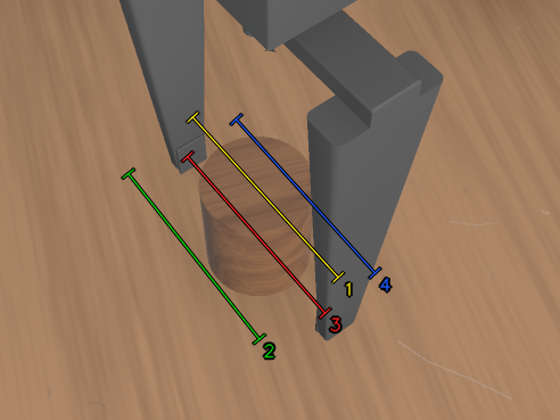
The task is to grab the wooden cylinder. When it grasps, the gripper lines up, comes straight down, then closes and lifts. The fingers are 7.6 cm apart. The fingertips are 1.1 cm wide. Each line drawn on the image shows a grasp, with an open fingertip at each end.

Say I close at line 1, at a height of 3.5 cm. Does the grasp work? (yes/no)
yes
